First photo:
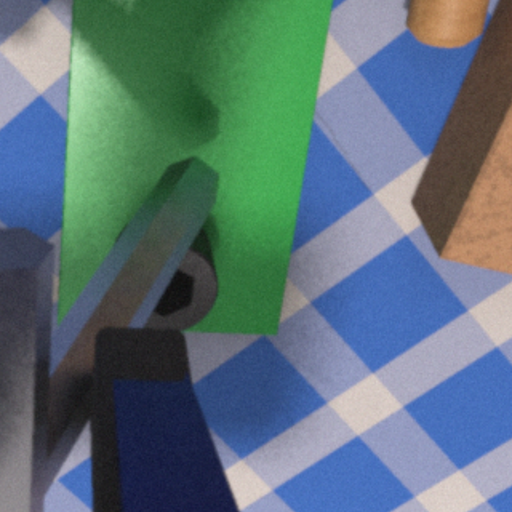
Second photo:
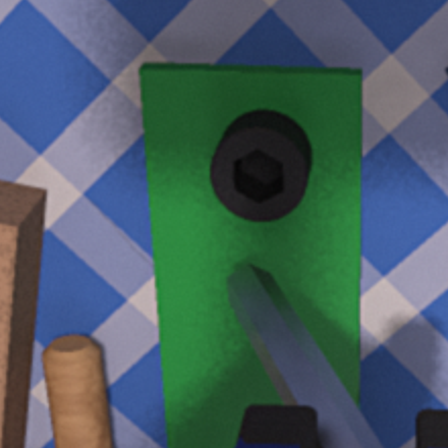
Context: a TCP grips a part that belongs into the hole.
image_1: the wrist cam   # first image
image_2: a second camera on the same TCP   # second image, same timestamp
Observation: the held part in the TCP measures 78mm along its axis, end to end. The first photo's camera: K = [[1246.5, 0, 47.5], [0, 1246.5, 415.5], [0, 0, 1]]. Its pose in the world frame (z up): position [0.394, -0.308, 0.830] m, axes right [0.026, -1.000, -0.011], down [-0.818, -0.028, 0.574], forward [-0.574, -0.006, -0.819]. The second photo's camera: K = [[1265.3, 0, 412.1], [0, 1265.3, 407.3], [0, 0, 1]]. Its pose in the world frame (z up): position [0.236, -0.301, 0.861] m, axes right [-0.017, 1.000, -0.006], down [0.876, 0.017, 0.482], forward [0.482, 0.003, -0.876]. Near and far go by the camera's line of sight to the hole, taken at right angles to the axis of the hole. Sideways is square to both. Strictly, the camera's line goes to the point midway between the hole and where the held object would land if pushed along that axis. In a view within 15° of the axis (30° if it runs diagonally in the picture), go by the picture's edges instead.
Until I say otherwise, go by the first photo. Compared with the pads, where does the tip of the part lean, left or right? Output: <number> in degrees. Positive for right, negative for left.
19.4
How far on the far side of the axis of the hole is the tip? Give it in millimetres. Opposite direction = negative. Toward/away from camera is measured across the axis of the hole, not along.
-17.5
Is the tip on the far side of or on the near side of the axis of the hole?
Near side
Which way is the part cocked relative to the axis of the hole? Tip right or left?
Right
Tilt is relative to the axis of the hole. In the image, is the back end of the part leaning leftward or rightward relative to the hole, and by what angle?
Leftward, 19.0°
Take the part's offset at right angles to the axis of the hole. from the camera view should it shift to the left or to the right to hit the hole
to the left
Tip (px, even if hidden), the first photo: x=193, y=181
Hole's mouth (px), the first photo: x=166, y=290
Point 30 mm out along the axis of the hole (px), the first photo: x=181, y=402
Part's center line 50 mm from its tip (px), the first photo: x=80, y=360
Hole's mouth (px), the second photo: x=258, y=176
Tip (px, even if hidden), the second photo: x=248, y=285
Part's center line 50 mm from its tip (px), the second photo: x=329, y=422
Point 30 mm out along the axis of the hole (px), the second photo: x=234, y=245
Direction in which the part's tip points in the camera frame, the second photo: [-0.33, -0.45, 0.83]
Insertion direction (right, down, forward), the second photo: [0.01, -0.48, 0.88]
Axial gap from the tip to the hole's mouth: 1.2 mm
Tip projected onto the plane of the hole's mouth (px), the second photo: x=249, y=282
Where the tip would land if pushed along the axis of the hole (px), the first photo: x=193, y=178
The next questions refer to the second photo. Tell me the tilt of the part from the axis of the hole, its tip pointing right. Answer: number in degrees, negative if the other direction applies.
-18.0
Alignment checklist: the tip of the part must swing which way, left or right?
right
